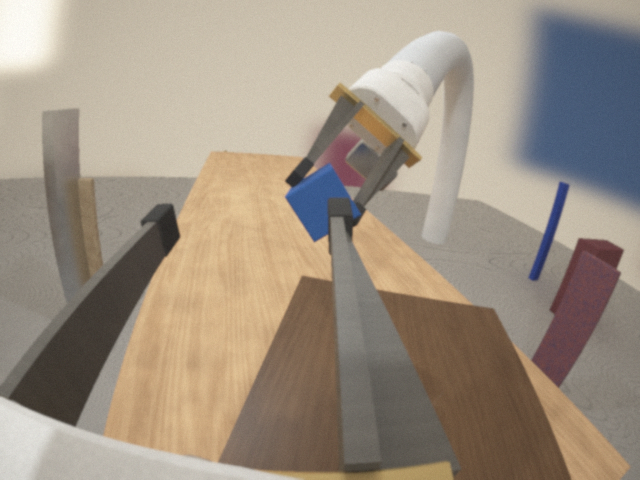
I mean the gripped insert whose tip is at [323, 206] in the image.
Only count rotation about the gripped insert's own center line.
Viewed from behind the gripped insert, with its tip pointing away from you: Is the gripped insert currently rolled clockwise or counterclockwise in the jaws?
Counterclockwise

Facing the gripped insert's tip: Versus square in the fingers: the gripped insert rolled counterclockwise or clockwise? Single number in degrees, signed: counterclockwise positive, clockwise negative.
-18
